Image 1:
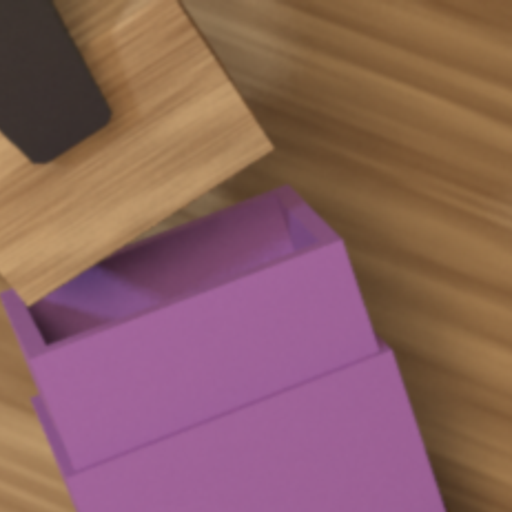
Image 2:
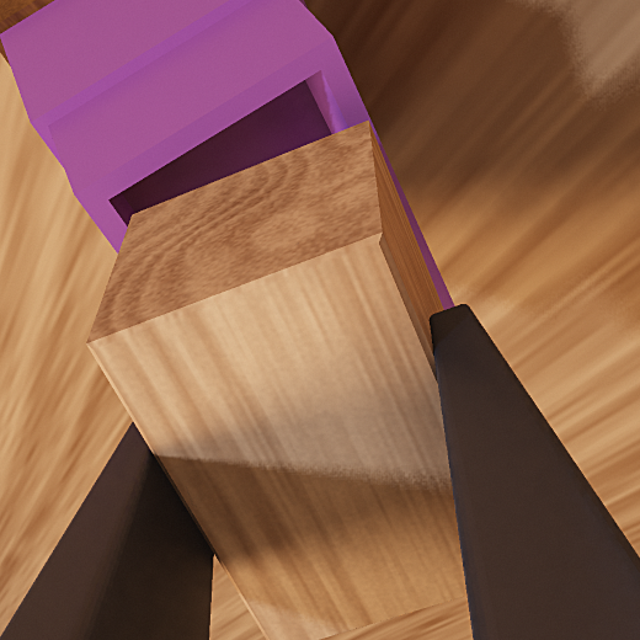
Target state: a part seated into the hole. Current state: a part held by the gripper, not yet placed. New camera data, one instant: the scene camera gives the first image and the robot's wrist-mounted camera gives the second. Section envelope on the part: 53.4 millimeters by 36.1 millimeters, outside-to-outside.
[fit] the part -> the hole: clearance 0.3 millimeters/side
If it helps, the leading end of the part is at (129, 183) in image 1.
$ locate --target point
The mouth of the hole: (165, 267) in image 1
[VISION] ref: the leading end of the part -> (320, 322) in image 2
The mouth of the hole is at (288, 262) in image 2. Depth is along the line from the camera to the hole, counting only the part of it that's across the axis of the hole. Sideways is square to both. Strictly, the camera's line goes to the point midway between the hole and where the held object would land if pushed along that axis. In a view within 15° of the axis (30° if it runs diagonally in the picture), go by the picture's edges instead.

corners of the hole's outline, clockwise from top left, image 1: (18, 291), (275, 195), (319, 241), (46, 346)
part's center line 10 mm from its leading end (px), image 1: (101, 144)
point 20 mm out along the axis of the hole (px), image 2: (331, 330)
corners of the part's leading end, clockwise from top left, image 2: (139, 215), (365, 125), (482, 417), (284, 483)
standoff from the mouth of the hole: 18.2 mm
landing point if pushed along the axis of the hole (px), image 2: (282, 260)
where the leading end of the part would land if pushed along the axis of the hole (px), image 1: (161, 270)
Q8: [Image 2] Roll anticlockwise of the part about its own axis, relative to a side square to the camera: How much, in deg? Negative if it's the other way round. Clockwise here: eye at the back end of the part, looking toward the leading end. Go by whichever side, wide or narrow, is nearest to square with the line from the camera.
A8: 22
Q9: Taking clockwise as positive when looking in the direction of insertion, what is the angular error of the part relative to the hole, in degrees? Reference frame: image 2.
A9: 3°
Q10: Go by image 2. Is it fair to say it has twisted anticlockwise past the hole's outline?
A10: No
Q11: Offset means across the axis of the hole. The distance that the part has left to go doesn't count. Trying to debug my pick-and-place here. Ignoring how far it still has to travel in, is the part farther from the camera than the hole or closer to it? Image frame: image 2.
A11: Closer
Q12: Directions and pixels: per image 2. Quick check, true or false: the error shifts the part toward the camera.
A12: True
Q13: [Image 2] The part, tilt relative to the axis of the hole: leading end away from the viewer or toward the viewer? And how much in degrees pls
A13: away, 16 deg
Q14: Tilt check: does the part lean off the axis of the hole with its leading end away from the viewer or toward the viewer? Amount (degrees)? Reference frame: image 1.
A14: away, 16 deg
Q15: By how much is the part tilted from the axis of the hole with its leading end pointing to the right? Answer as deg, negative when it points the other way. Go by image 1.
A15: 14
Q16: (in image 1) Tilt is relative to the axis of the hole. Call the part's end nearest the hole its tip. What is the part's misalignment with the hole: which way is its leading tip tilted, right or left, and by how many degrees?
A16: Right, 14 degrees
